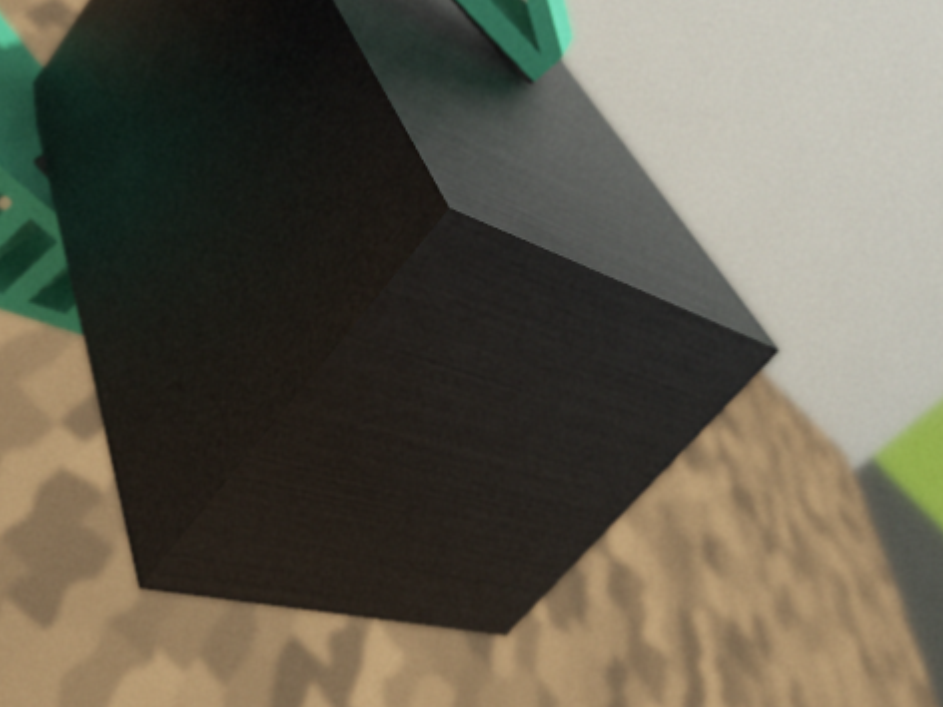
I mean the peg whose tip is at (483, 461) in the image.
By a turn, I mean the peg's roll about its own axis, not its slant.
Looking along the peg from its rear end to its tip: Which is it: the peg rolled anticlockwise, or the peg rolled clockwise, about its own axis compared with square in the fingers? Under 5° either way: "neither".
clockwise
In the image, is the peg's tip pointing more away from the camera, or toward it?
toward
